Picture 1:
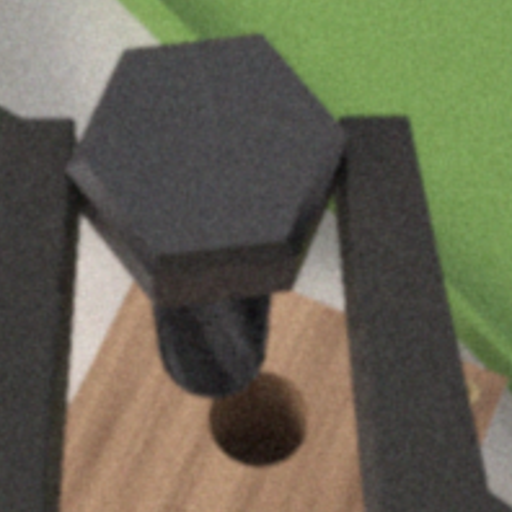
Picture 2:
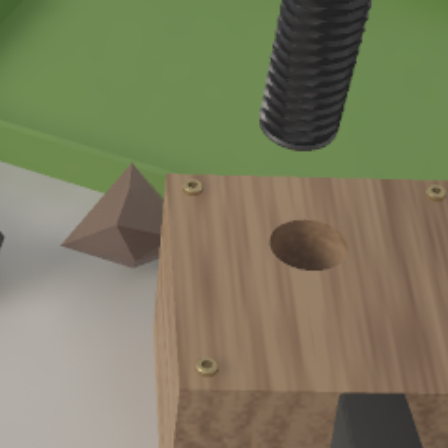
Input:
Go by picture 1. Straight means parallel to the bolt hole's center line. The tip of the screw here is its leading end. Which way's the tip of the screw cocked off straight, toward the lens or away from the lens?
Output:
Away
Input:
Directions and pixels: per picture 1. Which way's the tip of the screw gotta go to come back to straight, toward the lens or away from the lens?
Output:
Toward
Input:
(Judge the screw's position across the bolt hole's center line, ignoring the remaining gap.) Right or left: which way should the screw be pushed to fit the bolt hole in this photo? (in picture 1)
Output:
It should be pushed to the right.
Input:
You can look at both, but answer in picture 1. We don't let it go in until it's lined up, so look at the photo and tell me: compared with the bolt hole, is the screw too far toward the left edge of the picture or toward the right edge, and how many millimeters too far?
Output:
Toward the left edge, 7 mm
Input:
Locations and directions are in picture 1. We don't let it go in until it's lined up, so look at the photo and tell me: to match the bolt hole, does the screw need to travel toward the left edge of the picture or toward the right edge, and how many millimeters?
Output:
Toward the right edge, 7 mm
